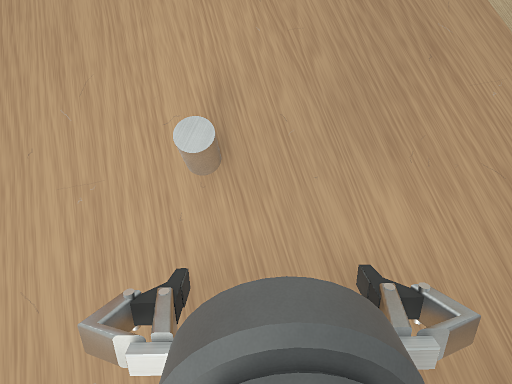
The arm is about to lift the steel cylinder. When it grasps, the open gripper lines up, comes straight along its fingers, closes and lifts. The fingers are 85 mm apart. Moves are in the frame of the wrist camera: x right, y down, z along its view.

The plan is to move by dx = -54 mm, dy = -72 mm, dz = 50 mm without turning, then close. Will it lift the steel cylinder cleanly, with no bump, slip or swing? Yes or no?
Yes

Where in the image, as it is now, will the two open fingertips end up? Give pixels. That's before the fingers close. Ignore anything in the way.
(125, 149) and (251, 147)

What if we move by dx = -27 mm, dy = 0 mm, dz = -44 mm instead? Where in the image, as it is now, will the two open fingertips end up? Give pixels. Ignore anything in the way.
(85, 314) and (323, 308)

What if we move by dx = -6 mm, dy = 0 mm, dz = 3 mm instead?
(179, 276) and (344, 273)

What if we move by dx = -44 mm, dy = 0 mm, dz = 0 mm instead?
(102, 278) and (270, 274)

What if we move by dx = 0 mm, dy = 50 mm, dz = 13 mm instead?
(194, 363) and (349, 359)

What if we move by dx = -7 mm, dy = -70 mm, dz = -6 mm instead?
(172, 137) and (347, 134)

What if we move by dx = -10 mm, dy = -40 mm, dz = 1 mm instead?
(169, 199) and (336, 195)
